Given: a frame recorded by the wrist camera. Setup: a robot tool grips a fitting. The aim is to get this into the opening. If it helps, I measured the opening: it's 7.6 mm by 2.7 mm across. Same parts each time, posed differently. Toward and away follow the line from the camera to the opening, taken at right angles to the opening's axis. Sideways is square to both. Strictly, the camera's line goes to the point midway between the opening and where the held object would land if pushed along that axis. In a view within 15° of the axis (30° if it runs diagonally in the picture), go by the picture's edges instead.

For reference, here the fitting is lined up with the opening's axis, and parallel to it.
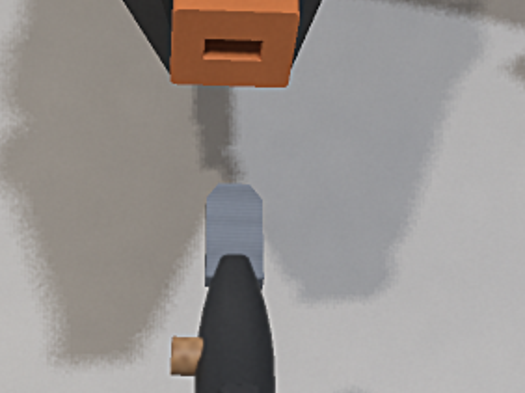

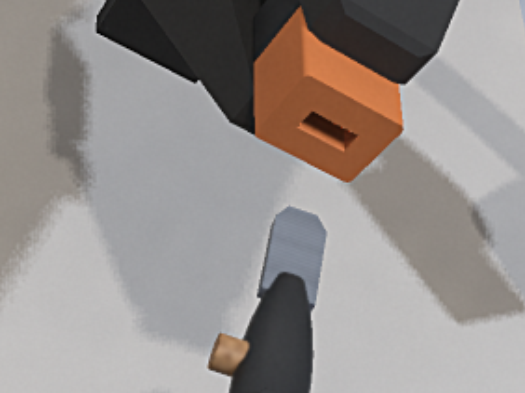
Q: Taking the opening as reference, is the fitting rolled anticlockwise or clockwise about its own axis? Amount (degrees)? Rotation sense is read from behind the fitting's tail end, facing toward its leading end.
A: Anticlockwise, 16°
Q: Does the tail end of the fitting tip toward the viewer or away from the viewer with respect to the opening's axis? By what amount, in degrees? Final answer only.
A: Toward, 7°
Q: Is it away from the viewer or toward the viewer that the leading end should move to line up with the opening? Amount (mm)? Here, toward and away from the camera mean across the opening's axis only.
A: Away, 1.6 mm
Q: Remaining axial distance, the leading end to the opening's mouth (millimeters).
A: 15.4 mm

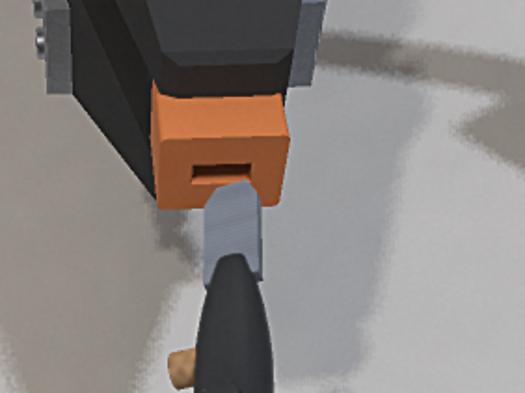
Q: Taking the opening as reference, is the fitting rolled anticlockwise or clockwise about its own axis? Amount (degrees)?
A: Anticlockwise, 24°
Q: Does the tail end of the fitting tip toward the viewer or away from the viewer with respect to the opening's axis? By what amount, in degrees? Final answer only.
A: Away, 1°
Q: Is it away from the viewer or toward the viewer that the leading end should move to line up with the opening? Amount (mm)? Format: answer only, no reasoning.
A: Away, 3.9 mm
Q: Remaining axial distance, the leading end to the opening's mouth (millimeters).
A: 7.0 mm

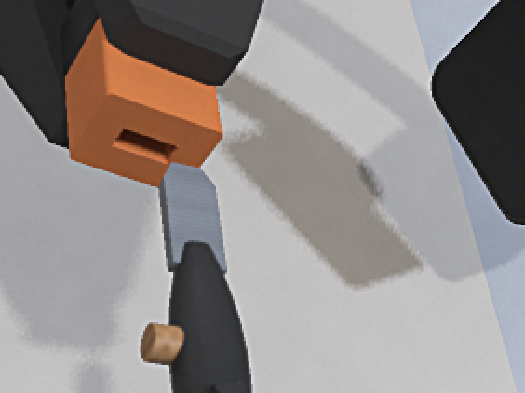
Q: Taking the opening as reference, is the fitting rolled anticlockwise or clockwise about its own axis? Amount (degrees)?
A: Anticlockwise, 8°
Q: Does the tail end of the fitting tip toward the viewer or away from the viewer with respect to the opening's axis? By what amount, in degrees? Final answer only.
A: 0°
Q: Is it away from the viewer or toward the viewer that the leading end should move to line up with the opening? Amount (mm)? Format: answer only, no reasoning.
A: Away, 2.7 mm
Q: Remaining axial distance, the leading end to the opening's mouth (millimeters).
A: 7.0 mm

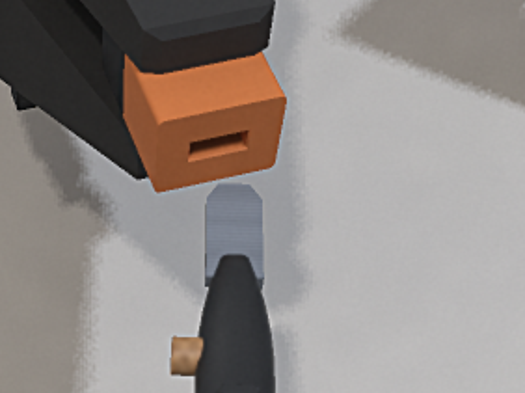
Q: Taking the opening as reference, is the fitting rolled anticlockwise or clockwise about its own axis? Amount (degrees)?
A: 0°
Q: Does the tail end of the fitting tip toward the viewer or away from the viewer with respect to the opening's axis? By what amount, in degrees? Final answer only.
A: Toward, 10°
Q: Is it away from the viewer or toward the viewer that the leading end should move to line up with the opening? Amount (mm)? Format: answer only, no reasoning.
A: Toward, 1.3 mm
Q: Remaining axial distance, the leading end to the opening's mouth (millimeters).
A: 5.6 mm

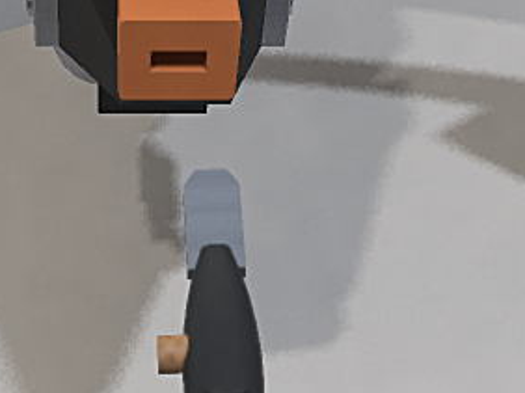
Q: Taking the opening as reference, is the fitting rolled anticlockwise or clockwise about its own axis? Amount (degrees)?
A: Anticlockwise, 4°
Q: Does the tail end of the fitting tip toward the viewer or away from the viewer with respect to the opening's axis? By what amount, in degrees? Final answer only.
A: Away, 10°
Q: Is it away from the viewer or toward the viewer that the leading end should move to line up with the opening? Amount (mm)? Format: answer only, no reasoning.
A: Away, 1.4 mm
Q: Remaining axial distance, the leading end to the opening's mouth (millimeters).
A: 27.6 mm

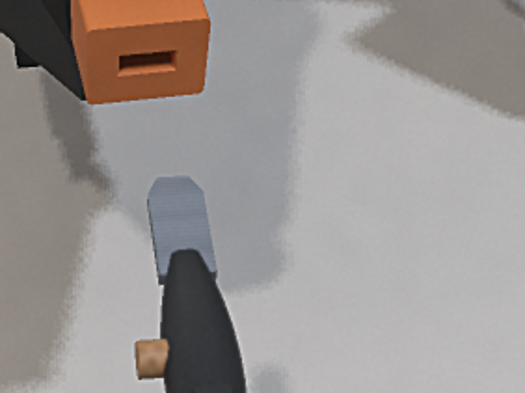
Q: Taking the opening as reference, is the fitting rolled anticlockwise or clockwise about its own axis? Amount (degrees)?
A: Anticlockwise, 1°
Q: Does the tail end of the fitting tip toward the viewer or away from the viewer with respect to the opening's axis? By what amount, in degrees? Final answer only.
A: Away, 1°
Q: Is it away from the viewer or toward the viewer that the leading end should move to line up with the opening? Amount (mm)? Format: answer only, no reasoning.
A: Away, 1.5 mm
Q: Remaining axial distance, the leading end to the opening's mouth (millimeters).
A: 23.2 mm

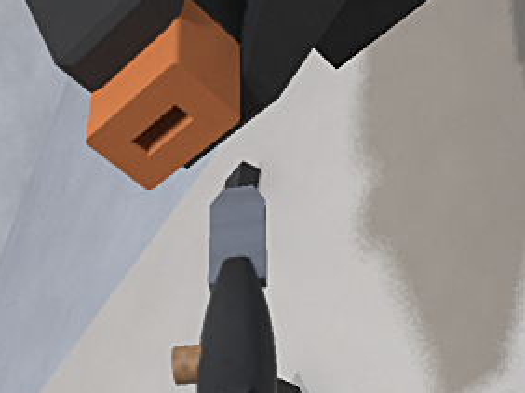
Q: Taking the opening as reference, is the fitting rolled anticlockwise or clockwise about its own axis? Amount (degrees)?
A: Clockwise, 34°
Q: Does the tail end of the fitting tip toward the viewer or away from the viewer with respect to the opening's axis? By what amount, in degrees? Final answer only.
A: 0°
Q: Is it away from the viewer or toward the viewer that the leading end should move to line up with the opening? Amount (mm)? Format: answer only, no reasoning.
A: Toward, 3.9 mm
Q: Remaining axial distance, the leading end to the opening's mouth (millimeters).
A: 6.0 mm
